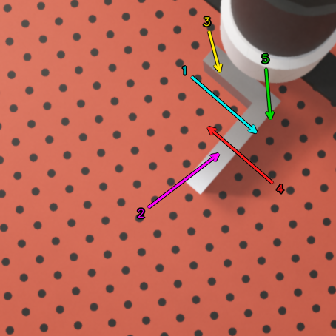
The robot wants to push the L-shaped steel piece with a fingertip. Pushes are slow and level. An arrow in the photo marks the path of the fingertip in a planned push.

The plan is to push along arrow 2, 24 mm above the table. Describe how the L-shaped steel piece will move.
It slides, and turns counterclockwise by about 10° (seen from above).

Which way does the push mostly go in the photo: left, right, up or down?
right
